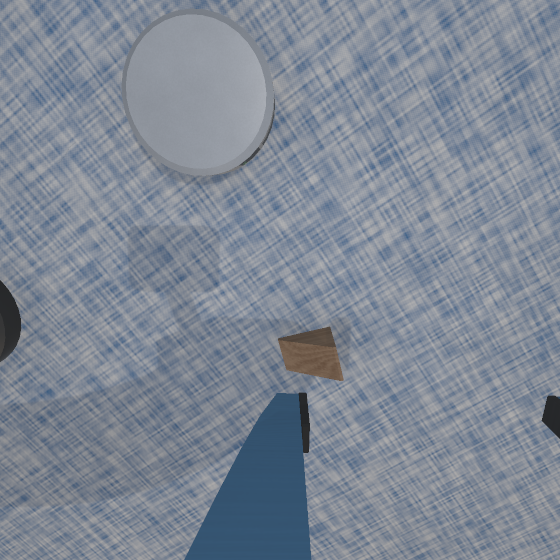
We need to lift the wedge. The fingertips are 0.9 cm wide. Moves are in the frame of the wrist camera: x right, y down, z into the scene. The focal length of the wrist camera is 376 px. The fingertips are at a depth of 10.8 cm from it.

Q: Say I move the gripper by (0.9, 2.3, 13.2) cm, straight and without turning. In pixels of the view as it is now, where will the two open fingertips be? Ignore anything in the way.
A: (305, 372) and (412, 373)

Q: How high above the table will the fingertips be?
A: 4.7 cm

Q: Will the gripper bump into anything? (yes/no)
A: no

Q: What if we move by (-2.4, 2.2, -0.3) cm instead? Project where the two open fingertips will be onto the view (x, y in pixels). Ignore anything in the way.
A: (219, 485) and (463, 489)

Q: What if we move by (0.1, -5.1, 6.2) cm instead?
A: (299, 245) and (450, 247)

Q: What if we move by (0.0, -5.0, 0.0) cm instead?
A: (306, 231) and (543, 233)

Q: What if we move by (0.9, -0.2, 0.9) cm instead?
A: (332, 387) and (550, 390)
